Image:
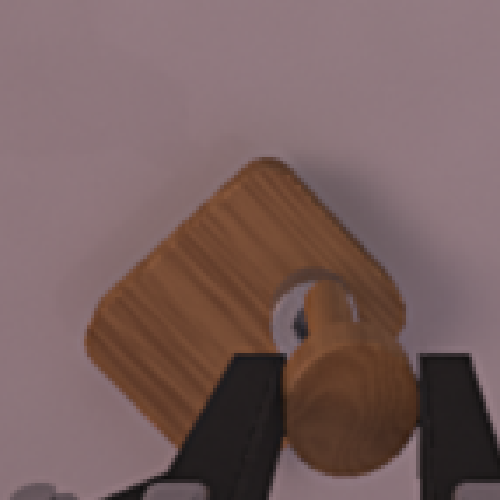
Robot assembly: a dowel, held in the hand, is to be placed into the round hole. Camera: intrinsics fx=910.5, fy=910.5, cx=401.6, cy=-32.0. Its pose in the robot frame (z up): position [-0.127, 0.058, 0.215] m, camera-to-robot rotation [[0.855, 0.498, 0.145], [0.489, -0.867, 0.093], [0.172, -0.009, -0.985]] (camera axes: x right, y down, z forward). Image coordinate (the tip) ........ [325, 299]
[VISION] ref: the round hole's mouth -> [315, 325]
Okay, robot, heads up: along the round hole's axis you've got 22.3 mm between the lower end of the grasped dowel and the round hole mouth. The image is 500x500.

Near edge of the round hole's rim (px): [310, 305]
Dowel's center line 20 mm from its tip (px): [337, 348]
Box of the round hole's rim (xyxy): [294, 304, 335, 345]
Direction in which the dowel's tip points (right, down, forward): [-0.18, -0.04, 0.98]
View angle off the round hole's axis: 21°
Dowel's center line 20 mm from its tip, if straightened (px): [336, 342]
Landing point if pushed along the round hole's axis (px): [316, 262]
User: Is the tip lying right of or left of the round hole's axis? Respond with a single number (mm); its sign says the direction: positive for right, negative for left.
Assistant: +3.1
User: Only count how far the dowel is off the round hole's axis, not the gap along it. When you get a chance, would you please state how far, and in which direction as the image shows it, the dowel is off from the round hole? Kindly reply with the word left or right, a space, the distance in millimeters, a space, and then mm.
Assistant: right 3.1 mm
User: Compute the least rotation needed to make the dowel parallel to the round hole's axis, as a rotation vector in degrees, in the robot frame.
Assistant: [-2, -2, 0]
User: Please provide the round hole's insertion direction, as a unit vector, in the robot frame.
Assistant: [0.00, 0.00, -1.00]
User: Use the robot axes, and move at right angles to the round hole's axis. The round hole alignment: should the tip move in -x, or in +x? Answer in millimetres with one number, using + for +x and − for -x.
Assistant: +6.3
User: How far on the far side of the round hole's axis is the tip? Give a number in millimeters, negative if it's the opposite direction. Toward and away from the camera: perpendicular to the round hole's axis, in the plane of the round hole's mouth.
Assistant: -12.6
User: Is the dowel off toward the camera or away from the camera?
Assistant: toward the camera
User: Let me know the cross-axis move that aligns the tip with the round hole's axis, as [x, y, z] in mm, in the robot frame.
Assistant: [6.3, -11.4, 0.0]
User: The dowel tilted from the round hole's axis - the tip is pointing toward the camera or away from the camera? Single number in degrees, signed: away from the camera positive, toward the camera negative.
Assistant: -3
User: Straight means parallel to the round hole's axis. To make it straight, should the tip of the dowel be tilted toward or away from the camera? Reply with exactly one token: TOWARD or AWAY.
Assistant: AWAY
